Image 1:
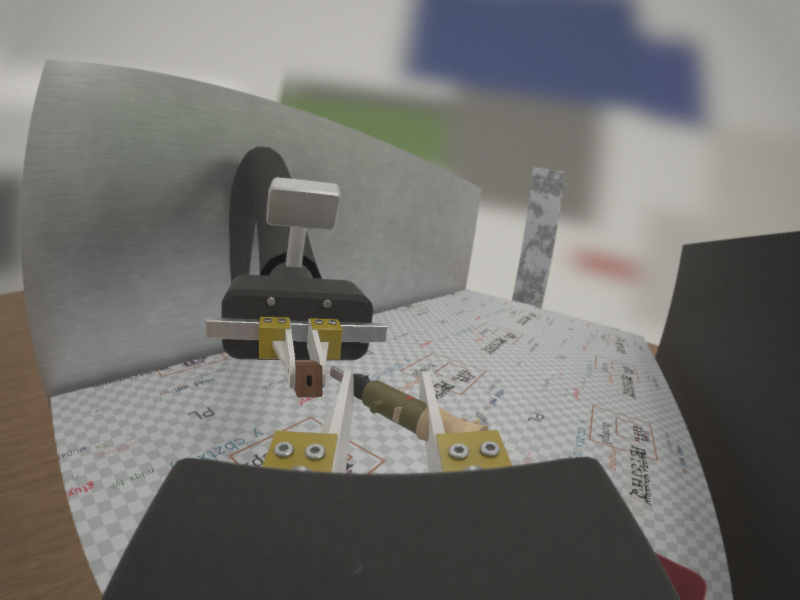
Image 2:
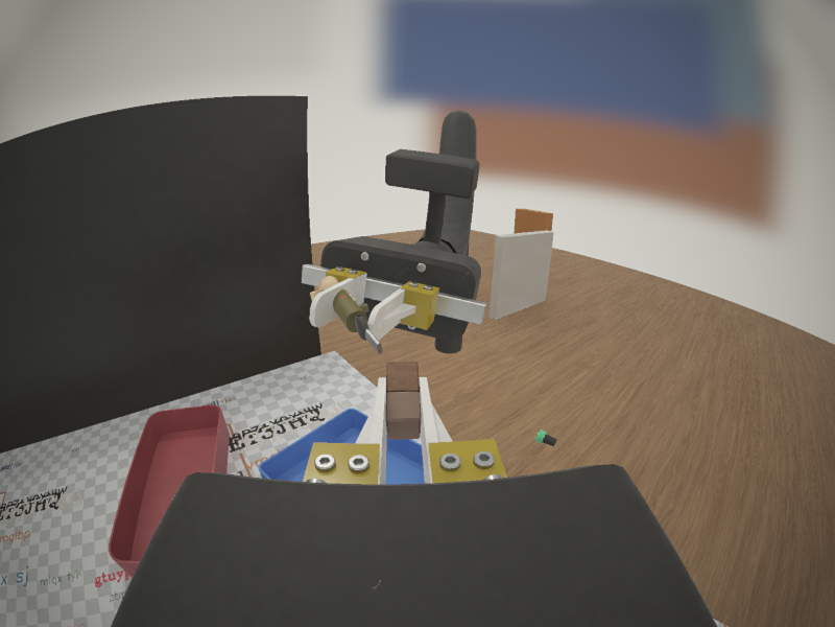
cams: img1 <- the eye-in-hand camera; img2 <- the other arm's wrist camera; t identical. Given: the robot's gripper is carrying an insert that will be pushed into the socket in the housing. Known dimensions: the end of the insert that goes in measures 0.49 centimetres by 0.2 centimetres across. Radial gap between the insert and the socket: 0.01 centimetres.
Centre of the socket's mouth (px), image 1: (309, 381)
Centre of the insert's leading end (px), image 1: (332, 370)
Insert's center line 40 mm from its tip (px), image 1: (405, 410)
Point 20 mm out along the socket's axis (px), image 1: (315, 389)
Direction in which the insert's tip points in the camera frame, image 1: [-0.73, -0.20, 0.65]
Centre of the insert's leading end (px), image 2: (379, 348)
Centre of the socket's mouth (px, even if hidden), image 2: (402, 373)
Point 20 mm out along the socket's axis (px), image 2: (401, 334)
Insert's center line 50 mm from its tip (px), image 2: (339, 299)
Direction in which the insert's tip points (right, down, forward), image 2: [0.49, 0.42, -0.77]
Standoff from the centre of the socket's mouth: 7.8 mm
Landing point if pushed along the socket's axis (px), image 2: (378, 364)
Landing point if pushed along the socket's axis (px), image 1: (328, 368)

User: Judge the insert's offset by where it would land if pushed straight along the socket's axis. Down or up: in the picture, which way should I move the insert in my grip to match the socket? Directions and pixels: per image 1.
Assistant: down

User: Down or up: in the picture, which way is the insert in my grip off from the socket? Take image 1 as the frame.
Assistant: up

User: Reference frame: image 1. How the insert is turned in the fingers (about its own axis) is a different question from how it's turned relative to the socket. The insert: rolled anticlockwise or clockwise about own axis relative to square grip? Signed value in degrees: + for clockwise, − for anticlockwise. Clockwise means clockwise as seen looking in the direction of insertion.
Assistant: 13

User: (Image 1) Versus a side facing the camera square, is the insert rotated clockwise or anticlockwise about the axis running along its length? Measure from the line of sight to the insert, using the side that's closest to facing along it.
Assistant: Anticlockwise

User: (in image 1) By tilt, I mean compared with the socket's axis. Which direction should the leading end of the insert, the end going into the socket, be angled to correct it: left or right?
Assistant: right

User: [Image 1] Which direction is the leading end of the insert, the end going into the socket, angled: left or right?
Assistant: left

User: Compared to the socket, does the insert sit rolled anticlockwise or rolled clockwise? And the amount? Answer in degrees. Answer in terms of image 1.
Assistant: Clockwise, 1 deg

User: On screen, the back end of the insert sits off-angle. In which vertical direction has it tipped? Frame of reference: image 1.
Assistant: Down

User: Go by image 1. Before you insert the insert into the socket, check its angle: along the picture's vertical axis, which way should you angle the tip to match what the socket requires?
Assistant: Down

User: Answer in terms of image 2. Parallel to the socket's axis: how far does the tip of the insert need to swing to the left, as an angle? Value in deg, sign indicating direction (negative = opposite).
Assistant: 26

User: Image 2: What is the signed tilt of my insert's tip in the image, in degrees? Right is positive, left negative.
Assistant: 26°
